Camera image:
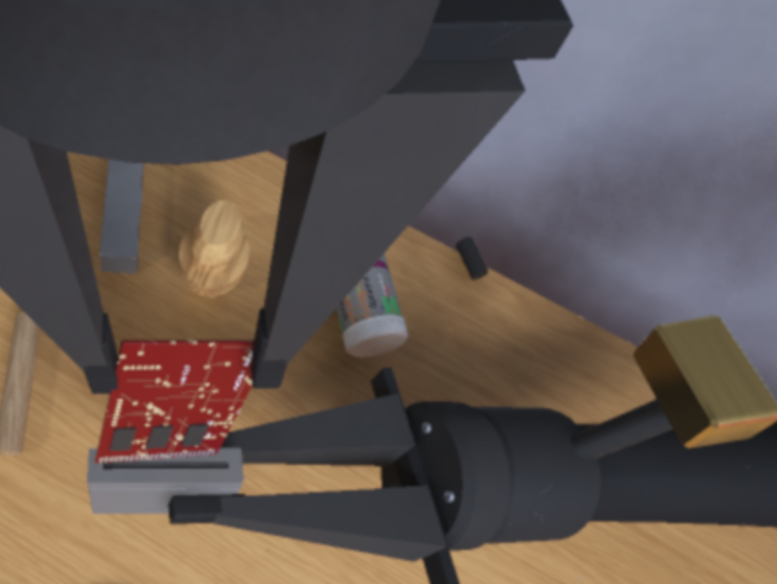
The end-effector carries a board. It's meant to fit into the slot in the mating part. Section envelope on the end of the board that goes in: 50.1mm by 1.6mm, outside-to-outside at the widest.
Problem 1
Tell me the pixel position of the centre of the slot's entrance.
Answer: [166, 465]
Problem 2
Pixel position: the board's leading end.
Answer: [157, 457]
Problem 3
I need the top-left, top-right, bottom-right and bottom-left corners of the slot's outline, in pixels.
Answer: [102, 461], [228, 461], [228, 468], [102, 469]
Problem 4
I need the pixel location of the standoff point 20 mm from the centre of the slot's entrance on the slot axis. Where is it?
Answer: [169, 444]
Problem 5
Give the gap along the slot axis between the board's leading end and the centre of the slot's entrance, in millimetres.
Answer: 7.8
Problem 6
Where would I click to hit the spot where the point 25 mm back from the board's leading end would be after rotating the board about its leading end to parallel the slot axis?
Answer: [160, 429]
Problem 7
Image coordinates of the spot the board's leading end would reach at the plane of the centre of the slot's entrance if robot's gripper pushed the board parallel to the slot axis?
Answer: [156, 464]
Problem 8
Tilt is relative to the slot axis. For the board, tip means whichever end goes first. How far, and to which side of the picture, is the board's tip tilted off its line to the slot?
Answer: 8° to the left
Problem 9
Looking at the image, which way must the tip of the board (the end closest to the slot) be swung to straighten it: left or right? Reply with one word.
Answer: right
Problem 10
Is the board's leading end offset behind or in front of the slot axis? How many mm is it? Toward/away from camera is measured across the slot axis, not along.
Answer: 0.4 mm in front
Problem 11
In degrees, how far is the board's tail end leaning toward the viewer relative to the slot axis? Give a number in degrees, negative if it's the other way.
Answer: -9
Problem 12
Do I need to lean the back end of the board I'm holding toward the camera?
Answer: Yes.
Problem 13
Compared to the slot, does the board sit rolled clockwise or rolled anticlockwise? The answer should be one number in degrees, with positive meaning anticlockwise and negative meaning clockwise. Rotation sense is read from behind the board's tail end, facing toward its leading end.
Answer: 9
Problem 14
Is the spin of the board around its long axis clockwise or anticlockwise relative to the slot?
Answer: anticlockwise
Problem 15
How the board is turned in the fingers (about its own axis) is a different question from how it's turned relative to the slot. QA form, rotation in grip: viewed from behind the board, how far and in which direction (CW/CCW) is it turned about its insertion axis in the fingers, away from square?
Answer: 11° CCW
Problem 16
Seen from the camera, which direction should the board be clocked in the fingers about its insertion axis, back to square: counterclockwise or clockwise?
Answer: clockwise
